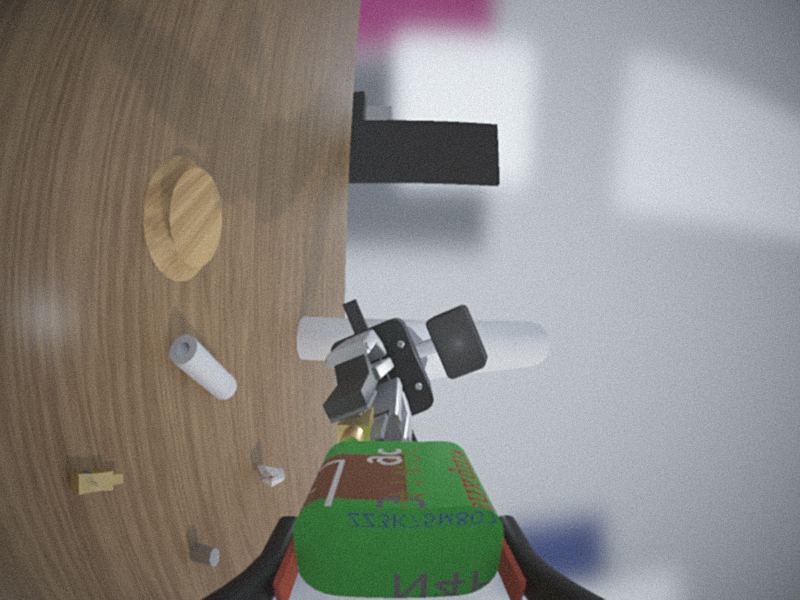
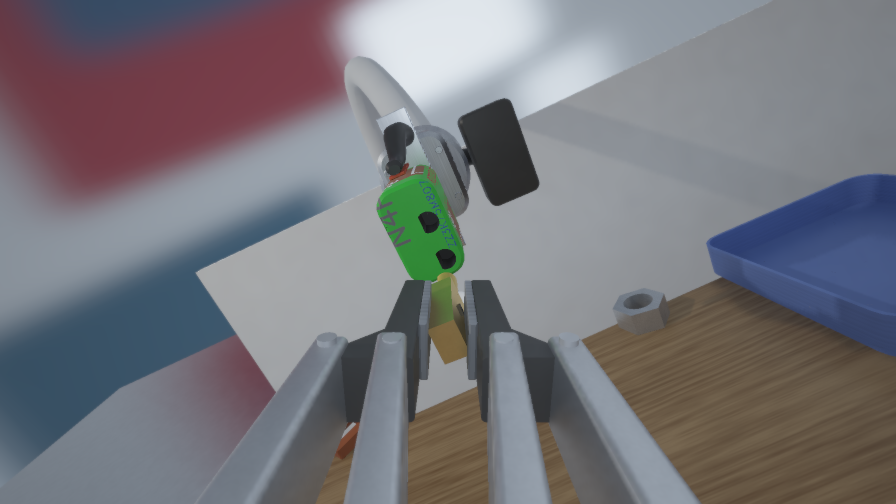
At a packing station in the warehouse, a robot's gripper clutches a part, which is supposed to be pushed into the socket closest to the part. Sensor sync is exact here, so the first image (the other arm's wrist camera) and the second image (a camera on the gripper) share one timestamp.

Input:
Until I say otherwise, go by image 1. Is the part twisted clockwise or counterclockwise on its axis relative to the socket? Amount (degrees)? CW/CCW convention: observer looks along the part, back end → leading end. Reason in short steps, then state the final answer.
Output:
Across its leading end, its midline runs from (339, 445) to (360, 446)
Matched to the socket, that would run from (339, 445) to (360, 446)
So it's rolled about 0°
Final answer: 0°
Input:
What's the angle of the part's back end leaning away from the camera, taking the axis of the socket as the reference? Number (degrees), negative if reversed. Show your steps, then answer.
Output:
Leading end at (349, 446)
30 mm back along its center line: (357, 422)
If it were straight, that would be at (357, 422)
The difference has a component of 0.0 px toward the camera
At about 2.14 px/mm, that's 0.0 / 2.14 = 0.0 mm
Its back end leans asin(0.0 / 30) = 0° that way
Final answer: 0
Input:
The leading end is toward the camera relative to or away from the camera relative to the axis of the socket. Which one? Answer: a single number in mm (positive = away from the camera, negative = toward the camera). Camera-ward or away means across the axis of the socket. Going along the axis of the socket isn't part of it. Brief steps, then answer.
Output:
Image 1: leading end at (349, 446), socket at (351, 463)
Image 2: leading end at (446, 281), socket at (445, 259)
Let g be the gap along the axis, d the offset away from image 1's camera, and s the offset to the right in image 1
s ≈ -2.1 mm
In image 1 it looks 6.0 mm out along the axis: 0.41 g - 0.91 d - 0.02 s = 6.0
In image 2 it looks 8.8 mm out along the axis: 0.36 g + 0.56 d - 0.74 s = 8.8
Solving: g = 17.8 mm, d = 1.5 mm
Final answer: 1.5
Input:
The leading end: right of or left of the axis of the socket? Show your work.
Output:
Leading end at (349, 446), socket at (351, 463)
Gap along the axis ≈ 17.8 mm
Pushed straight in, it lands at (343, 465)
Its miss has a component of 6.8 px left
Scale that way ≈ 3.19 px/mm
Offset = 6.8 / 3.19 = 2.1 mm
Final answer: left
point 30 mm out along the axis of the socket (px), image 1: (359, 433)
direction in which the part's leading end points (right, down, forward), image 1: [0.02, -0.04, -1.00]
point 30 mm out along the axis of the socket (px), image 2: (446, 288)
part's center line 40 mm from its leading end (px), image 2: (448, 336)
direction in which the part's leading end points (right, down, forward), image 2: [-0.02, -0.34, 0.94]
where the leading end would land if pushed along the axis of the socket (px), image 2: (445, 264)
